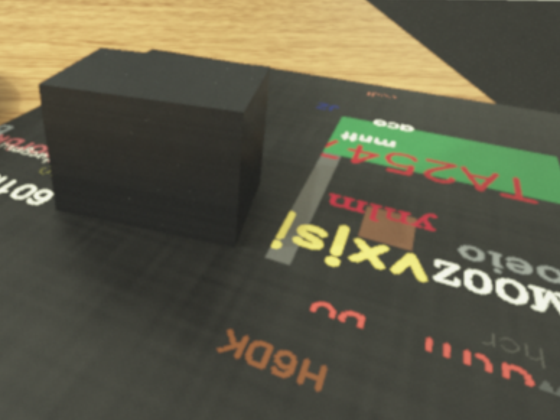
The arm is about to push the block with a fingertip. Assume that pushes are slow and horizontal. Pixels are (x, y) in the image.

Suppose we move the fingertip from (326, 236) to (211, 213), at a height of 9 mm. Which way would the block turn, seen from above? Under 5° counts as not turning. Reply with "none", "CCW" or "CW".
CW
